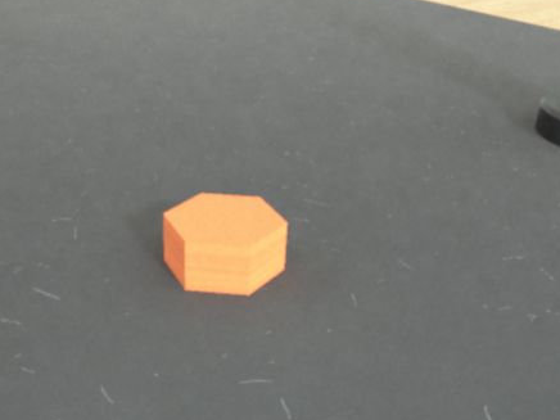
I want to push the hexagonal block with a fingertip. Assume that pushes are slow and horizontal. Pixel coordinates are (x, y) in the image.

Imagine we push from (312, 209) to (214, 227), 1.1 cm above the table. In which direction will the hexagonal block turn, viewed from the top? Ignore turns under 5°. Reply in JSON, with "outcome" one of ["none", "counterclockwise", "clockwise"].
{"outcome": "counterclockwise"}
